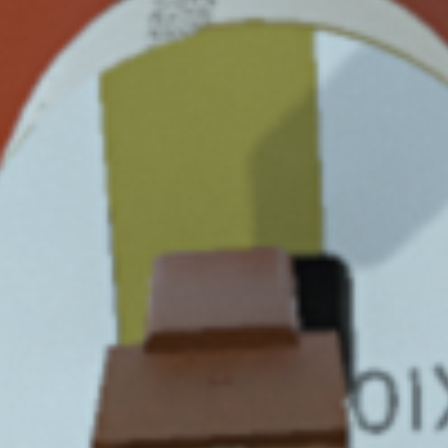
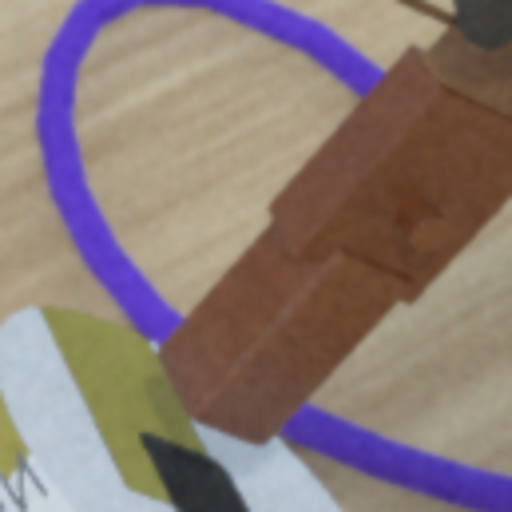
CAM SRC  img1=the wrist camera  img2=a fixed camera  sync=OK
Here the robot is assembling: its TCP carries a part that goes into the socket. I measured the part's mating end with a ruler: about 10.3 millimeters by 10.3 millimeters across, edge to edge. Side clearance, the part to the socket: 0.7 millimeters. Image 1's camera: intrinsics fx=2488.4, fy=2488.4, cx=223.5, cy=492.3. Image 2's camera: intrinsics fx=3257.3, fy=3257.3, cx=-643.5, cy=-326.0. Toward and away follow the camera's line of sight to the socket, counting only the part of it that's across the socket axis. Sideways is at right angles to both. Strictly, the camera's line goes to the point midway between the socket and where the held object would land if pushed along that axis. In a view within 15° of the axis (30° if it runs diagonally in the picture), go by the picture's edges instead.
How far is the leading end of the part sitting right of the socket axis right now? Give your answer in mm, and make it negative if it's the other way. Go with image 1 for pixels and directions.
-4.0
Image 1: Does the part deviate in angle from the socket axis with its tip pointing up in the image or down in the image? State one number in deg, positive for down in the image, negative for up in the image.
0
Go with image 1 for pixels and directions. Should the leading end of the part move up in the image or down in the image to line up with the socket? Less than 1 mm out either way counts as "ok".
down
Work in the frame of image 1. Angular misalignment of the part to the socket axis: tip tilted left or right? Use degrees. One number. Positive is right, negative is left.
0
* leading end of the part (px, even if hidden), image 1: (224,314)
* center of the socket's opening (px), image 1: (275,332)
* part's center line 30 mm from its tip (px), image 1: (224,433)
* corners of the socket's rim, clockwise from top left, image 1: (196,263), (347,255), (353,400), (205,408)
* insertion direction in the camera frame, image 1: [0.00, -0.32, 0.95]
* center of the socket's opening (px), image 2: (202,489)
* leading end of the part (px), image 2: (208,399)
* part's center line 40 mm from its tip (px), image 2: (473,108)
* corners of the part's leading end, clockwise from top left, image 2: (153,350), (225,379), (264,449), (190,420)
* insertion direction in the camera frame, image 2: [-0.52, 0.77, 0.37]
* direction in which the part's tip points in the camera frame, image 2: [-0.52, 0.77, 0.37]
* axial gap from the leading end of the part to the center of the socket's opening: 7.6 mm
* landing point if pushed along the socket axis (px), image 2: (160,452)
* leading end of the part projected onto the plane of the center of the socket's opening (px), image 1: (224,290)
